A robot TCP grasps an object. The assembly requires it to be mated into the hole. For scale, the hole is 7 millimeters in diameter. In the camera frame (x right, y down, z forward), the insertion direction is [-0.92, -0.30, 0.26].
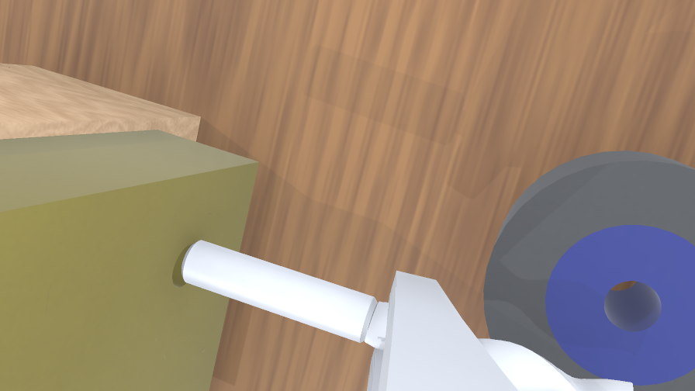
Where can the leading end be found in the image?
(190, 260)

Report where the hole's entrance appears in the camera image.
(186, 265)

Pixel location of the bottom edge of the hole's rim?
(176, 287)

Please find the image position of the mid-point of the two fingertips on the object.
(402, 317)

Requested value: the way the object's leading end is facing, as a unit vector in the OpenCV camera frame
[-0.94, -0.28, 0.19]

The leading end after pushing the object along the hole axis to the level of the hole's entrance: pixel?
(186, 258)

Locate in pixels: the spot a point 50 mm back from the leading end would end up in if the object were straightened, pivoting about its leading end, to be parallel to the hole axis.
(518, 384)

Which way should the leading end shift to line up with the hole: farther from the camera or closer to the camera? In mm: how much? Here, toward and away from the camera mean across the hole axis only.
farther, 0.7 mm

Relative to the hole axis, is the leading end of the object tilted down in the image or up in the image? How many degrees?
down, 1.9 degrees

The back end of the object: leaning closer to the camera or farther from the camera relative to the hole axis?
farther

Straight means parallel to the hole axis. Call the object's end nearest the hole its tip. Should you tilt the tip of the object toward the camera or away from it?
away
